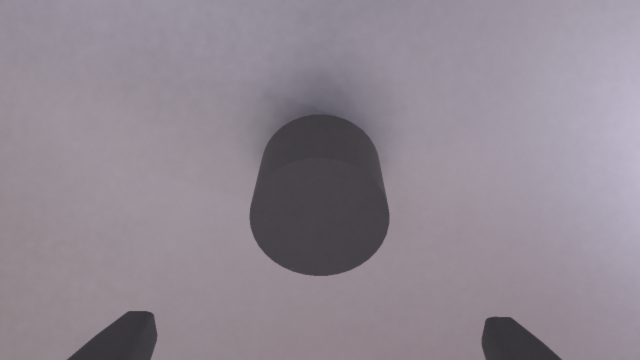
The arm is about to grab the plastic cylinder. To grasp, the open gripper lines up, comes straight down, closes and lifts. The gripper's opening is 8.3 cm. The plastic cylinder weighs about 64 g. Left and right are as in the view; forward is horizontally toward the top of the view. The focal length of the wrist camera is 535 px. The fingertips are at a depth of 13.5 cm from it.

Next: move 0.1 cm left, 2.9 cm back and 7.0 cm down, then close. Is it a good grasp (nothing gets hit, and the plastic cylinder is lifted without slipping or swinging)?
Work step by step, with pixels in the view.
Open fingertips: [214, 254] and [425, 257]
Their height above the table: 2.4 cm
Way in: clear.
The fingers overlap it by 1.4 cm from their tips.
They only catch its edge, so the first finger pushes it aside.
Answer: No

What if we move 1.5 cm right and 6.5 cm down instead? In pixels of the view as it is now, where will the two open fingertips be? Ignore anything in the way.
[246, 196] and [477, 200]

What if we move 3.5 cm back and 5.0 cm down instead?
[207, 300] and [434, 304]

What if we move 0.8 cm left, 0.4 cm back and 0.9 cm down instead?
[138, 312] and [443, 317]
